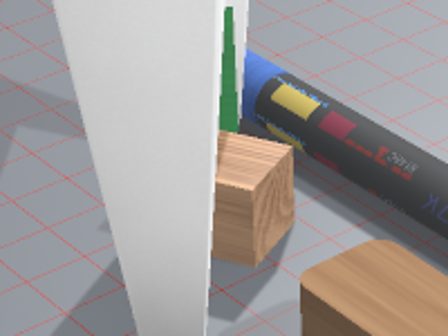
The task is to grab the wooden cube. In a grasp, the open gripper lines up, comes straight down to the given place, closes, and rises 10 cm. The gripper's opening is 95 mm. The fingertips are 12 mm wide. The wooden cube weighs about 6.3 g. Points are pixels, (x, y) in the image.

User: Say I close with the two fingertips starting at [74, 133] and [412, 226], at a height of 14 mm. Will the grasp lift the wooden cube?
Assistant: Yes.
